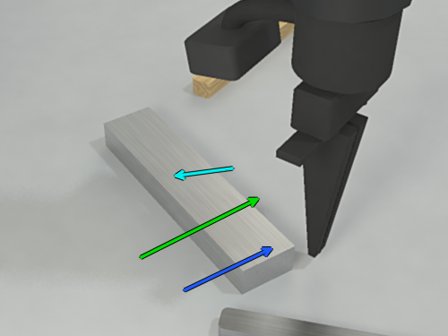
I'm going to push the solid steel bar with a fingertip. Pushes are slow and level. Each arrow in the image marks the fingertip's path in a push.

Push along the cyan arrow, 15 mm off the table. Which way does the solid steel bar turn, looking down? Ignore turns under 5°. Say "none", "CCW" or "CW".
CCW
